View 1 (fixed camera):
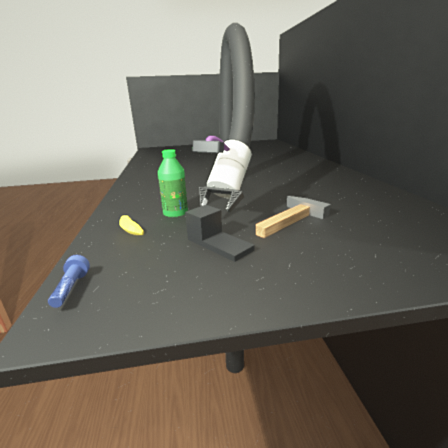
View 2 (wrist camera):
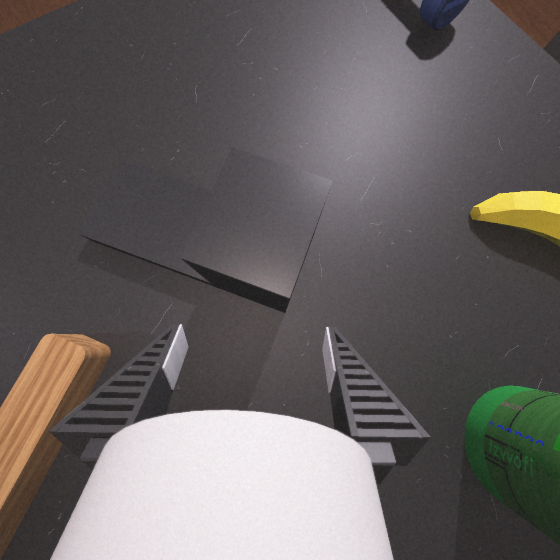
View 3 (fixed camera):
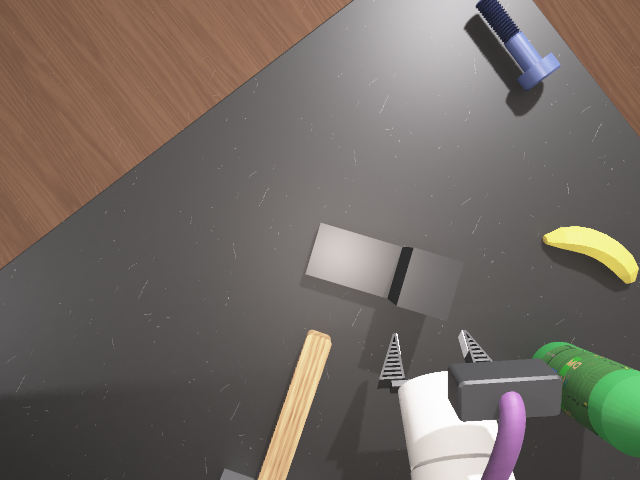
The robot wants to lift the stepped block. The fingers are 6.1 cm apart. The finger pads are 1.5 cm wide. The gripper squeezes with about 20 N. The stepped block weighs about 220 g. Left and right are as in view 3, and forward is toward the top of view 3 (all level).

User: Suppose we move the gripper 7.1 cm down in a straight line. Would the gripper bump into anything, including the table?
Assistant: Yes
